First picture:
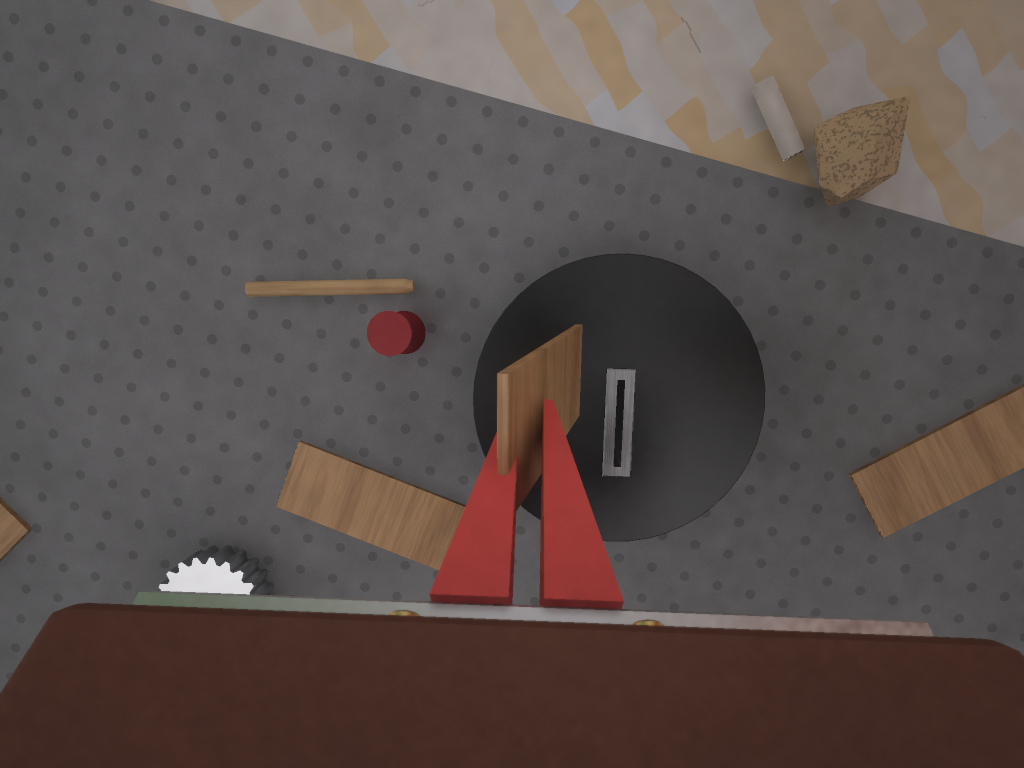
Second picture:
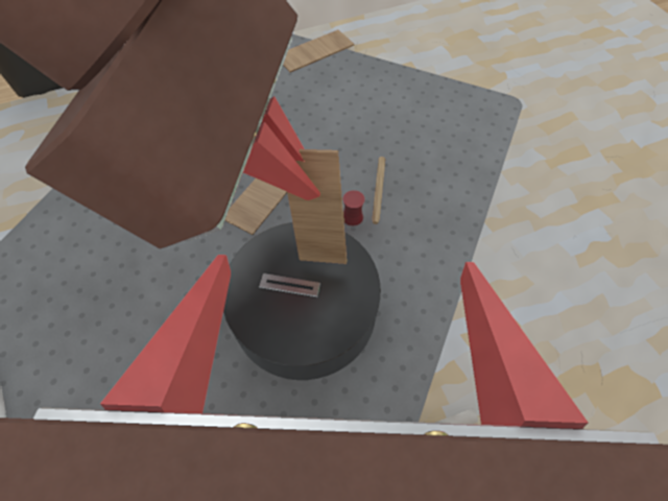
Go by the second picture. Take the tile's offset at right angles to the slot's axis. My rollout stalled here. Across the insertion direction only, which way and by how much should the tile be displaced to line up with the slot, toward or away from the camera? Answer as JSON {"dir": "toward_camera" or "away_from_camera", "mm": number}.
{"dir": "toward_camera", "mm": 9.0}
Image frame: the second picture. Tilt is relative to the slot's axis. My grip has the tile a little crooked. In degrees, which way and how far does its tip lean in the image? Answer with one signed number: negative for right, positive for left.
-2.2°
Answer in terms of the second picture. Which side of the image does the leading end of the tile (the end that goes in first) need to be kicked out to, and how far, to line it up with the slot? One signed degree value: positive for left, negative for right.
2.2°
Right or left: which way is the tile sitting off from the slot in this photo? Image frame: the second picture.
right
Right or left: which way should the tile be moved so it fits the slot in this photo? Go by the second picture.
left
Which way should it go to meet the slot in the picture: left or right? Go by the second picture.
Left
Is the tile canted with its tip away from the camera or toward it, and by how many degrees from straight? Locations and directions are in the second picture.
Tip toward the camera, 16.1°
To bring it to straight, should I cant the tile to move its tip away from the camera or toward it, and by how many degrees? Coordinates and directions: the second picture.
Tip away from the camera, 16.1°
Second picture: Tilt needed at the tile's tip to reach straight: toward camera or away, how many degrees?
Away, 16.1°
